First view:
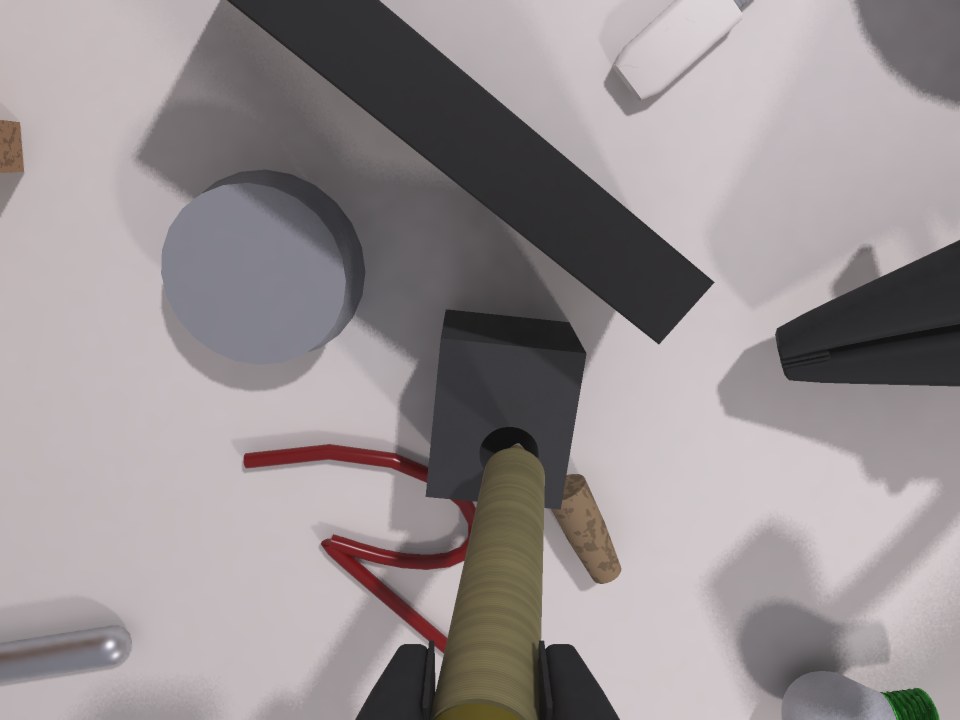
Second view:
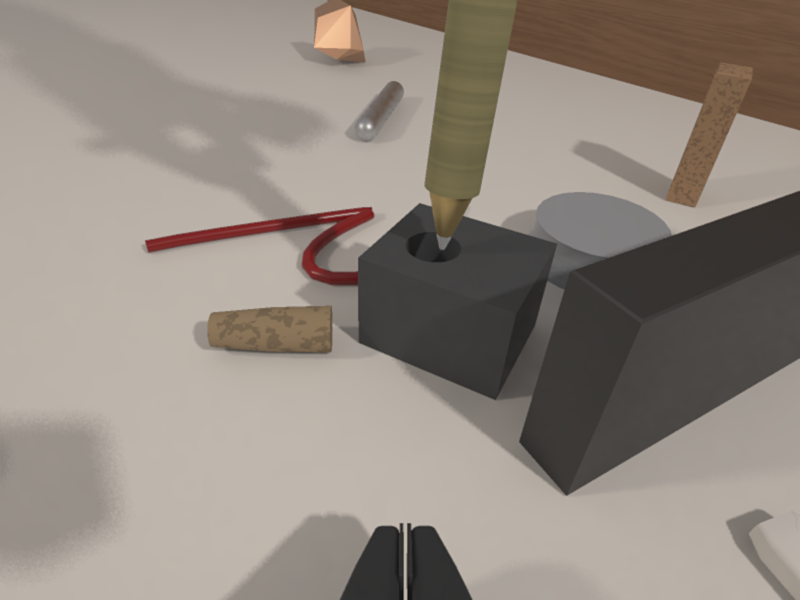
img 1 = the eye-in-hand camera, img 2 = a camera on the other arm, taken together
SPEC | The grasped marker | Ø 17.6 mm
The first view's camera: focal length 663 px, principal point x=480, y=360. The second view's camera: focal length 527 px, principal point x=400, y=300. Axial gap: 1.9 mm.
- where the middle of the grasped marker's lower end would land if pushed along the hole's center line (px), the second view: x=441, y=253
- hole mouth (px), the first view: x=508, y=454
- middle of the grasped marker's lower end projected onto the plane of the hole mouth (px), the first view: x=517, y=443
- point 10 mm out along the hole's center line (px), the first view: x=510, y=468
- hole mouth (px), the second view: x=433, y=246
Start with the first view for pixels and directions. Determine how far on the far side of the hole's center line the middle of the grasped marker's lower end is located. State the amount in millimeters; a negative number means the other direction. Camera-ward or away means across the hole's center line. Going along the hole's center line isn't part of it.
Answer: -3.5
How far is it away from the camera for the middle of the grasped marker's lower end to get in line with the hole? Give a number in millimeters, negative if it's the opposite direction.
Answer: 3.5
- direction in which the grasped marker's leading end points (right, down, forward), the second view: [-0.10, 0.83, 0.54]
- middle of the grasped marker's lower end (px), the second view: x=442, y=248
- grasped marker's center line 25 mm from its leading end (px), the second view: x=453, y=176
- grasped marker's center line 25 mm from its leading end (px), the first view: x=513, y=482
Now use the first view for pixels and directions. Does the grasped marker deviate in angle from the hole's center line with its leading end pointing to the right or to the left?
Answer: right
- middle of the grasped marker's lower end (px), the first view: x=517, y=445
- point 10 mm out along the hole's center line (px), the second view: x=435, y=221
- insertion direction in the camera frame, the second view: [-0.04, 0.78, 0.62]
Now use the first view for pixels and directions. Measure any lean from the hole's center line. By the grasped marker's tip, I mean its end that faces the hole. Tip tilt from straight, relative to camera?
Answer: 2° away from the camera.
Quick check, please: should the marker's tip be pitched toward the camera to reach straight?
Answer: Yes
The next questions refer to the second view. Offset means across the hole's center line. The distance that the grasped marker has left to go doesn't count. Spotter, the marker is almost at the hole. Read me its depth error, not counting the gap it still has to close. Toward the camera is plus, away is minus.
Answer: +3.7 mm
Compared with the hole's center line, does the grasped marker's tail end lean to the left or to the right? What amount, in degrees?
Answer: 3° right
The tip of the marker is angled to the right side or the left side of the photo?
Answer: It is angled to the left side.
